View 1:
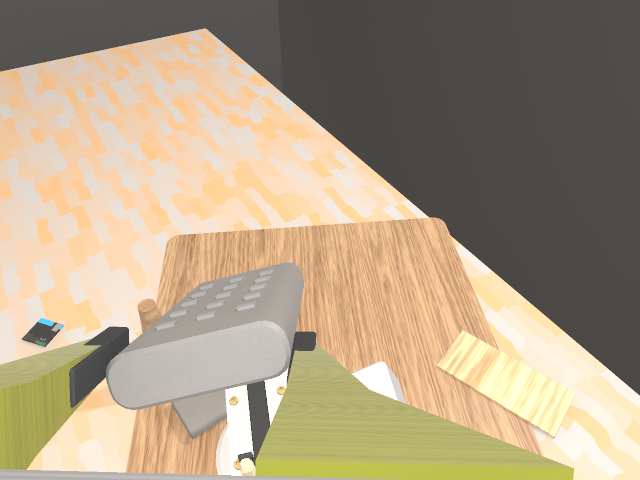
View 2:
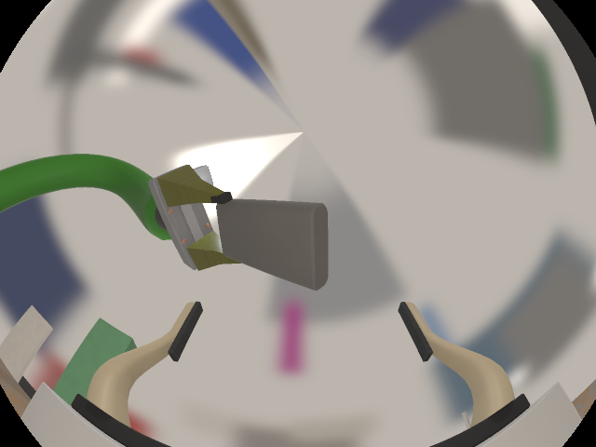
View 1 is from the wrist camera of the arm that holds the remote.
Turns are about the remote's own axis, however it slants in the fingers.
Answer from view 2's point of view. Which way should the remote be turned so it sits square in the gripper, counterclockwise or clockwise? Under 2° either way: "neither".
Counterclockwise
